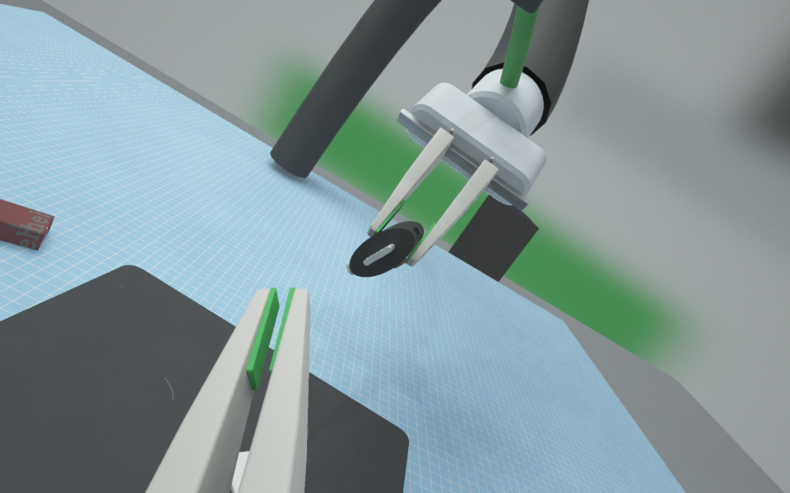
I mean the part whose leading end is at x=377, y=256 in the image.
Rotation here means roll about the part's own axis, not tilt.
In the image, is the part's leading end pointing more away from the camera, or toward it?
Toward

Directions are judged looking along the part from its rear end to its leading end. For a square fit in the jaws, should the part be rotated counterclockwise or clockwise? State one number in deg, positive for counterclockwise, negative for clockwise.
-23

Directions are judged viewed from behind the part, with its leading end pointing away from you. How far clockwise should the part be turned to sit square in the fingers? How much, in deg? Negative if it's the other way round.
+23
